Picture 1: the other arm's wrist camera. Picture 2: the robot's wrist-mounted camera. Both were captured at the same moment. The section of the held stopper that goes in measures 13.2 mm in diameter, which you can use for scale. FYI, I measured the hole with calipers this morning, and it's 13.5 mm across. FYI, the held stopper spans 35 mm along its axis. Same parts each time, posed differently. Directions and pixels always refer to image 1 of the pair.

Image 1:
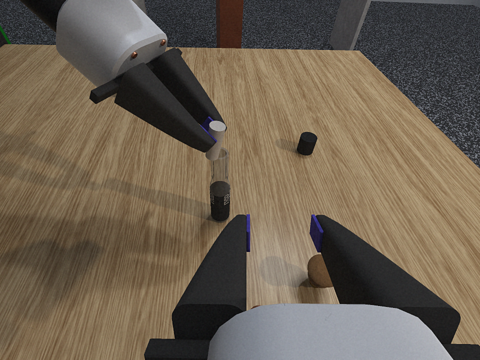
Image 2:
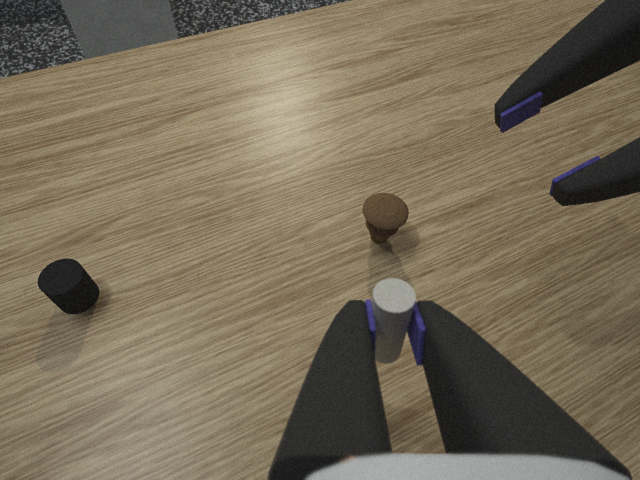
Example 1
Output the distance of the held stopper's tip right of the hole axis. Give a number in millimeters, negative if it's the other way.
-7.4

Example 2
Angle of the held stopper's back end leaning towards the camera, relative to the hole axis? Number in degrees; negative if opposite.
1
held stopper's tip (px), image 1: (211, 155)
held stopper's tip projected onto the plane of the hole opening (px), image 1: (212, 159)

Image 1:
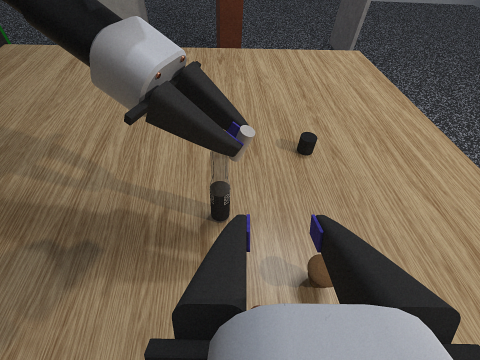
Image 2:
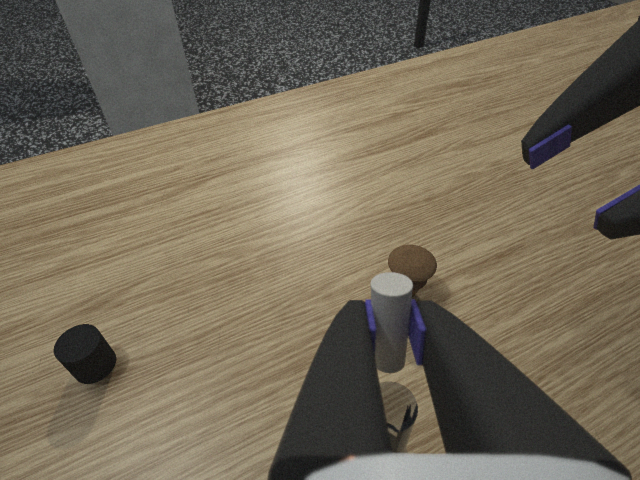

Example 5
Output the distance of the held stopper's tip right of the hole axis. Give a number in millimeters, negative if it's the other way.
14.6

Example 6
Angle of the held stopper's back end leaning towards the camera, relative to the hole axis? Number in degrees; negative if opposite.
6
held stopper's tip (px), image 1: (234, 156)
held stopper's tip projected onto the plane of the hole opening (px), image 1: (234, 158)
